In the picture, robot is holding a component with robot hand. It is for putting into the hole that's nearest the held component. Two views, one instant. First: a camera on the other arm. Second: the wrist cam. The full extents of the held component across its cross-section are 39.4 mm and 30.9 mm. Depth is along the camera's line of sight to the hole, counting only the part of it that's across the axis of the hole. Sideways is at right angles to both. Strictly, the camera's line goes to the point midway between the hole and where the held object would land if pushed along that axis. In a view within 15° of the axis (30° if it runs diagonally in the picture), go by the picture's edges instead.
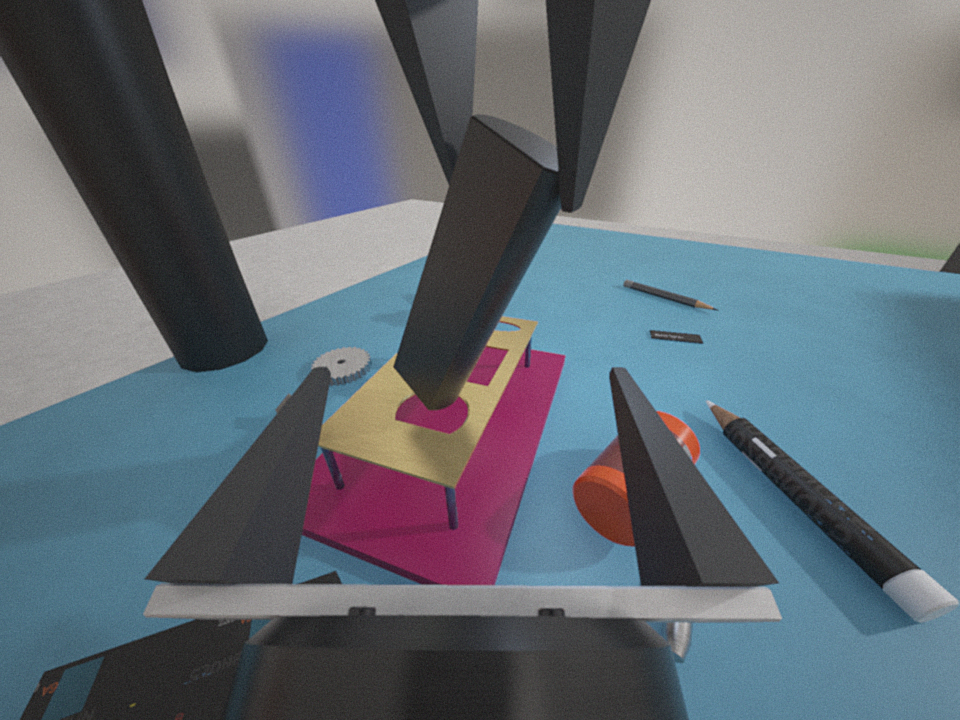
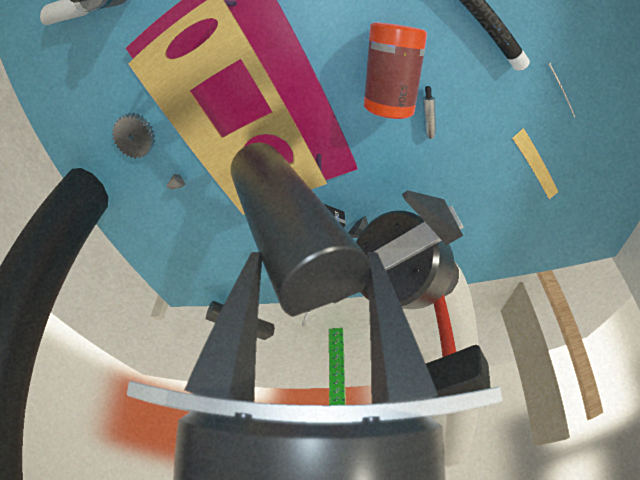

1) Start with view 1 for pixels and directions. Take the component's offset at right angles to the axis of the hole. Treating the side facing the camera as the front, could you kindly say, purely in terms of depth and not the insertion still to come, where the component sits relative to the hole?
Behind it

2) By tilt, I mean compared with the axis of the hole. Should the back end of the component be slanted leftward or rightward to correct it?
It should be slanted leftward.

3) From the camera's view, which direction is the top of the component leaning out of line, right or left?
Right

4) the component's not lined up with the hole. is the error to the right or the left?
to the left

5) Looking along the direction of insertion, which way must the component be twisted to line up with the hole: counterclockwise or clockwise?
counterclockwise

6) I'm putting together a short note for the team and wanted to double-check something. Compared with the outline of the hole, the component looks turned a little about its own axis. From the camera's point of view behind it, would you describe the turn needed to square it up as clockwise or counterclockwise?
Counterclockwise

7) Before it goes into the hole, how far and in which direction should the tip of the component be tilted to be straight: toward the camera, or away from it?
16.2° toward the camera

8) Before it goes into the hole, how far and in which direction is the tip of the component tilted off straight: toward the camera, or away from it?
16.2° away from the camera
